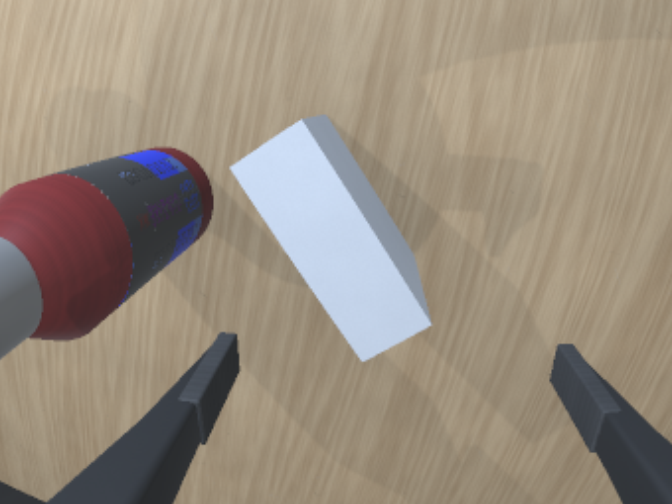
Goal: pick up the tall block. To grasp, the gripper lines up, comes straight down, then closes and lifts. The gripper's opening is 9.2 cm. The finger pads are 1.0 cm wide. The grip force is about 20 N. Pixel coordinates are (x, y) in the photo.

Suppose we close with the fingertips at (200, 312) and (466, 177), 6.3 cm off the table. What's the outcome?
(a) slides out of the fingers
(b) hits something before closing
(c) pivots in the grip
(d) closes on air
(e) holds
e
